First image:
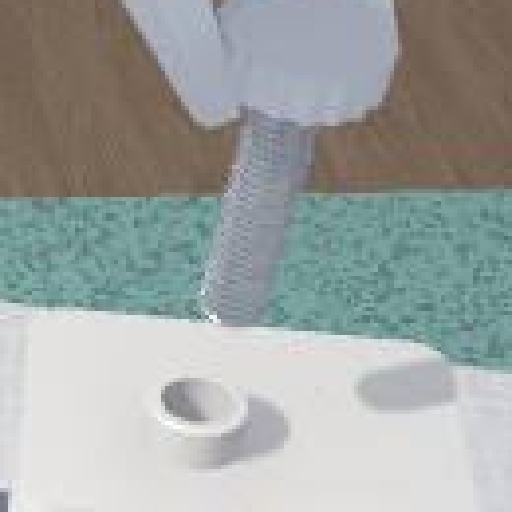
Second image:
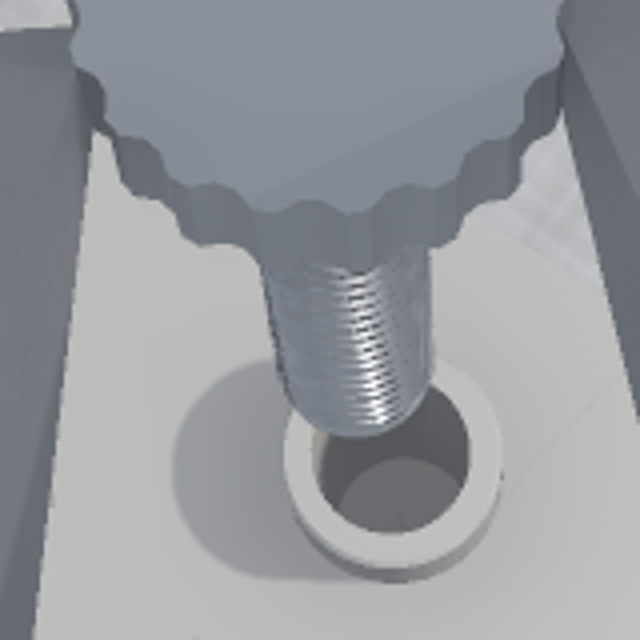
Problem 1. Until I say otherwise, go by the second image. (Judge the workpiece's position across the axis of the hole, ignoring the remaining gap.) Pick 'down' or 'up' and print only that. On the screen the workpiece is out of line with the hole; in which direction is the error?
up
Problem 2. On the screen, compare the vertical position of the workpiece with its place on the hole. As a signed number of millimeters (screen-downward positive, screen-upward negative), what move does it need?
+2.2 mm
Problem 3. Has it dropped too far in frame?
No
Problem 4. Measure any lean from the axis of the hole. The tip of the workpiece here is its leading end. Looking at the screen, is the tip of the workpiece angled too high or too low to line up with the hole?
Too low
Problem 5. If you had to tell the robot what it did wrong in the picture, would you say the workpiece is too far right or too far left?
I'd say it's too far left.
